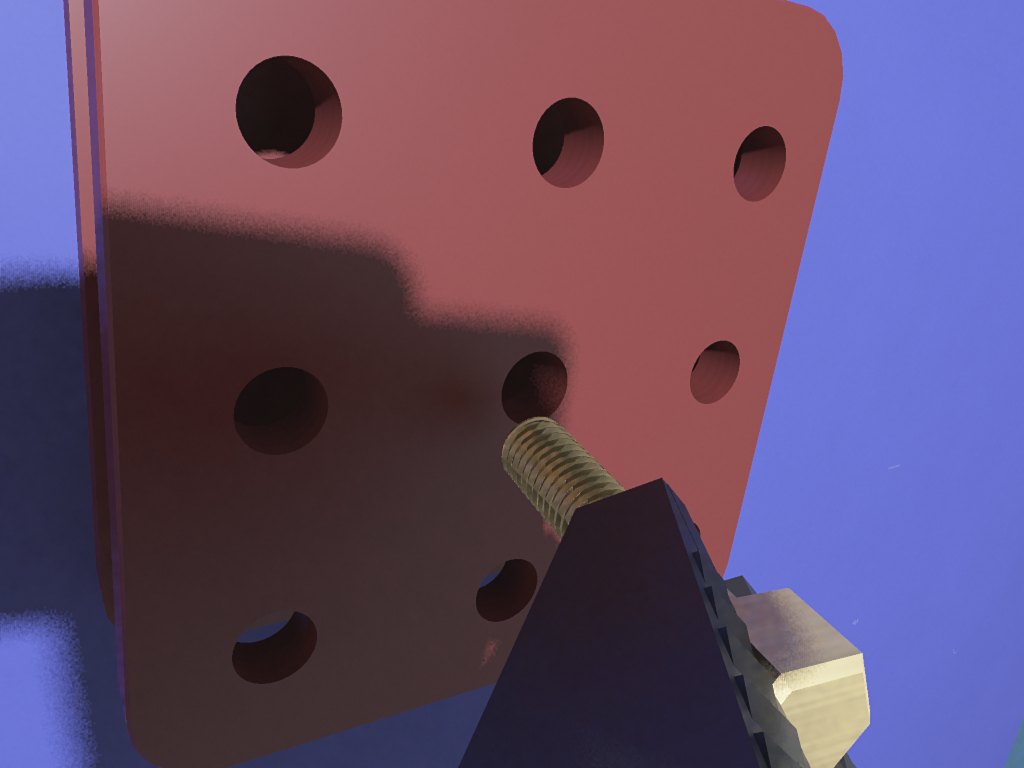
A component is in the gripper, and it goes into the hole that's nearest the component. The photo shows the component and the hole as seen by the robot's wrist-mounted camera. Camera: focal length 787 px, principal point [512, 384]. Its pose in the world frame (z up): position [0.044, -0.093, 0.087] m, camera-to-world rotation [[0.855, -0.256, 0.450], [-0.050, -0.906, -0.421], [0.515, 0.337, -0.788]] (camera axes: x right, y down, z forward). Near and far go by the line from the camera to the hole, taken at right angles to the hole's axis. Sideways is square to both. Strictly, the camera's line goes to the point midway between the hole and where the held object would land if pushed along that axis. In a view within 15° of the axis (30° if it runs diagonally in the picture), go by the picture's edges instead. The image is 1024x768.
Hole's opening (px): [535, 388]
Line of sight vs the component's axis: 39 degrees
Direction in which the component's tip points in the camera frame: [-0.41, -0.40, 0.82]
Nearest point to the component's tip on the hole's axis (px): [569, 410]
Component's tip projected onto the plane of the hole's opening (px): [499, 422]
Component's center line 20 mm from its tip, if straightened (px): [650, 535]
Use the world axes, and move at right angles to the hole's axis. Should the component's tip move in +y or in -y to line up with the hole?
+y
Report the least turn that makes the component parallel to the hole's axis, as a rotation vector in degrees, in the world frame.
[-2, 7, 0]
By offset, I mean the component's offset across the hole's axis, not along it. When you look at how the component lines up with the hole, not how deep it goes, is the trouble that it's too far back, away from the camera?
No
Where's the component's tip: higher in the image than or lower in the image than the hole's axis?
Lower
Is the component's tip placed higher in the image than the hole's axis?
No
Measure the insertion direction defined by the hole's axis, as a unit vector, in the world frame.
[0.00, 0.00, -1.00]
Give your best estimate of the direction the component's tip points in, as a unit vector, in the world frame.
[0.12, 0.04, -0.99]
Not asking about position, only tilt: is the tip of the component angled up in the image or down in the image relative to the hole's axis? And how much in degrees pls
7 degrees up
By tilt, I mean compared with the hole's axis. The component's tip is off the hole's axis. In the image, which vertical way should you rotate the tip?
Down
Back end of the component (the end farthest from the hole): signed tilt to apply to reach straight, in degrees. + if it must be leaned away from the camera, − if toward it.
3°
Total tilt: 7 degrees
